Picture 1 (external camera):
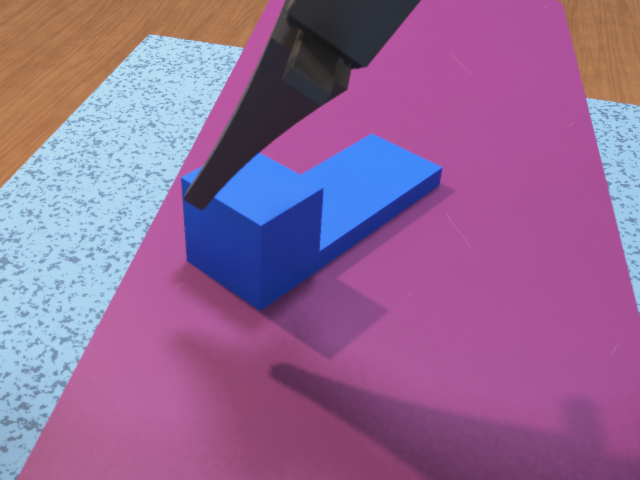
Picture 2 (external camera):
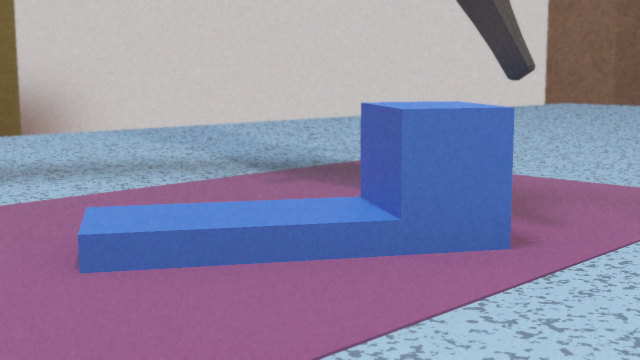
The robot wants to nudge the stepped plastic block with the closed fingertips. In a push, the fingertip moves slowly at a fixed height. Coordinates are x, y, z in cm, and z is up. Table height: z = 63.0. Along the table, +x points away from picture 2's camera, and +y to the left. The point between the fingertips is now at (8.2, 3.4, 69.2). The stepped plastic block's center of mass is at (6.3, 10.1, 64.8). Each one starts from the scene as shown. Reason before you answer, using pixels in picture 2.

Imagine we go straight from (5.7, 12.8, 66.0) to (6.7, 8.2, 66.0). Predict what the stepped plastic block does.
Center of mass: (357, 194)
Path: (283, 163) to (405, 160)
The line of the push goes through the center of mass.
That leaves almost no lever to turn it.
Answer: It slides along with almost no turn.

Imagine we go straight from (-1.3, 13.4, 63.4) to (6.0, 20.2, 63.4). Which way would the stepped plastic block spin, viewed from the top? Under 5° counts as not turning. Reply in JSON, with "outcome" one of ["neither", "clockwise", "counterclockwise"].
Center of mass: (357, 194)
Path: (254, 282) to (89, 232)
Looking along the push, its line passes 7.6 cm left of the center of mass.
Pushing on the left turns it clockwise.
Answer: {"outcome": "clockwise"}

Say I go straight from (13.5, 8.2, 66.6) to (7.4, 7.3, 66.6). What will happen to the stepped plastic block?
Center of mass: (357, 194)
Path: (389, 130) to (428, 143)
Looking along the push, its line passes 2.9 cm left of the center of mass.
Pushing on the left turns it clockwise.
Answer: It slides, and turns clockwise by about 15° (seen from above).

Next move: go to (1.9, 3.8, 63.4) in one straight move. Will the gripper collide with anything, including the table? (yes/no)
Path of the gripper's tip: (523, 75) to (556, 258)
Height above the table: 6.2 cm to 0.4 cm
After 3.4 cm, a finger hits the stepped plastic block at (495, 105).
Answer: yes

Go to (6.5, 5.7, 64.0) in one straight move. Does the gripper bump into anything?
Path of the gripper's tip: (523, 75) to (472, 215)
Height above the table: 6.2 cm to 1.0 cm
After 2.2 cm, a finger hits the stepped plastic block at (475, 103).
Answer: Yes
